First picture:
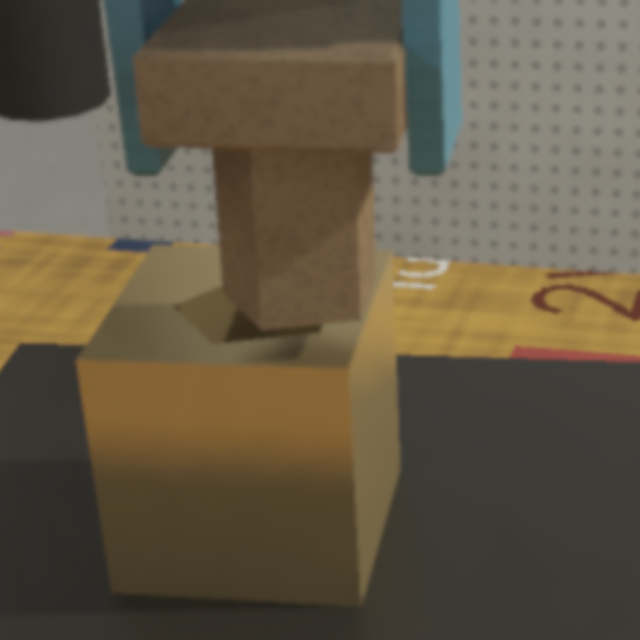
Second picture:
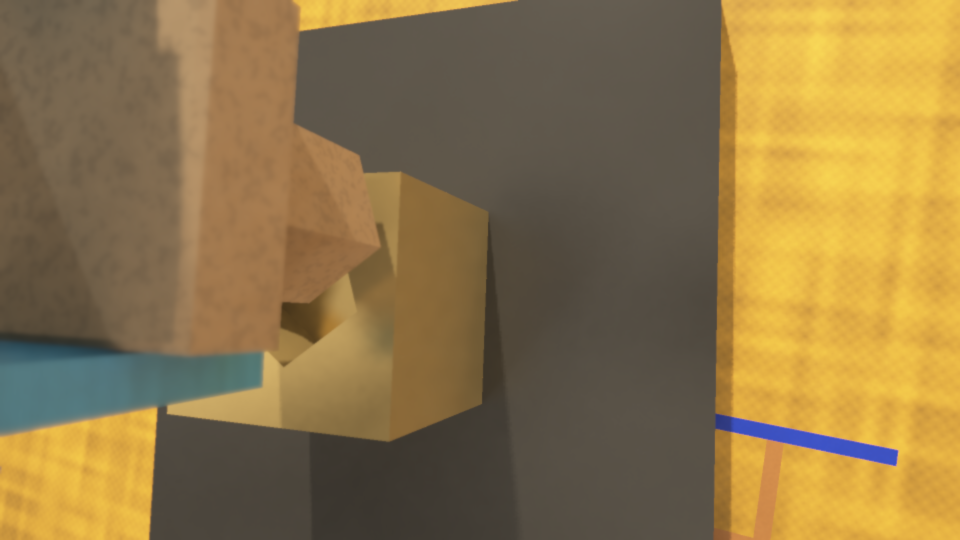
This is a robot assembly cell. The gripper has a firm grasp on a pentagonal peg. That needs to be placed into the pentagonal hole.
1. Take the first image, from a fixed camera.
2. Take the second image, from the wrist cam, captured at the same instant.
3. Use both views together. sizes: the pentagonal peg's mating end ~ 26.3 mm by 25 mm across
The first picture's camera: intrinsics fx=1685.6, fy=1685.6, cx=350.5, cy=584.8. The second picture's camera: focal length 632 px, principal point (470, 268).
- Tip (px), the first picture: (302, 297)
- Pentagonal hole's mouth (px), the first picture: (258, 308)
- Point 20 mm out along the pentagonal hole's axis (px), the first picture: (249, 199)
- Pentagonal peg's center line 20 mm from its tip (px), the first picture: (297, 182)
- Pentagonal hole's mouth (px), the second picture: (288, 282)
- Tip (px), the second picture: (313, 222)
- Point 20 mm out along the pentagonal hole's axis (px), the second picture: (208, 276)
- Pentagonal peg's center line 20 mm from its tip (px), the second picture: (231, 200)
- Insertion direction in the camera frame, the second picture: [0.35, 0.07, 0.93]
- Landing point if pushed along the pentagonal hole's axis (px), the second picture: (335, 227)
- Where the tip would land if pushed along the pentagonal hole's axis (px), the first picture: (305, 333)
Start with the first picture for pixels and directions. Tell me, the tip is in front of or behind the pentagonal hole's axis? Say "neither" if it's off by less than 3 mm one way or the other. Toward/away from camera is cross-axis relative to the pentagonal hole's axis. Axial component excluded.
In front
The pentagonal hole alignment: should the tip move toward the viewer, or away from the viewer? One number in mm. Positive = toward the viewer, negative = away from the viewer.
-11.7
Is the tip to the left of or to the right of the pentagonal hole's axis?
Right
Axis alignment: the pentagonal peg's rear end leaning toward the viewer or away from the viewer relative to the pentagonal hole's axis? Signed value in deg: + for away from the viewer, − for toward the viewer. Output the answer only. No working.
0
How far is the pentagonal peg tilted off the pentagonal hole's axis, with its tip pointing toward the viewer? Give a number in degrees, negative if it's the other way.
0
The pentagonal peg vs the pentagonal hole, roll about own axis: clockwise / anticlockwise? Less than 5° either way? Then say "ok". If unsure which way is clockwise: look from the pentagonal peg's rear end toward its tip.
ok
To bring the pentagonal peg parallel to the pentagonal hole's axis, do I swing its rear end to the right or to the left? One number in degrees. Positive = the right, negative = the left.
-1
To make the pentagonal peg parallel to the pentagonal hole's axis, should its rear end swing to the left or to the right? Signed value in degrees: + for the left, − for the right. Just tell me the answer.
+1
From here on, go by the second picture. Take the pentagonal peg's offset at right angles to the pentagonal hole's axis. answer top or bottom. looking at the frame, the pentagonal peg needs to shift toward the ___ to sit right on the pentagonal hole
bottom
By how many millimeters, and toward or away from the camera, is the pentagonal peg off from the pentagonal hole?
8.4 mm toward the camera.
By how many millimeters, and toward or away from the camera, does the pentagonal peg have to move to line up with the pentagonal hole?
8.4 mm away from the camera.
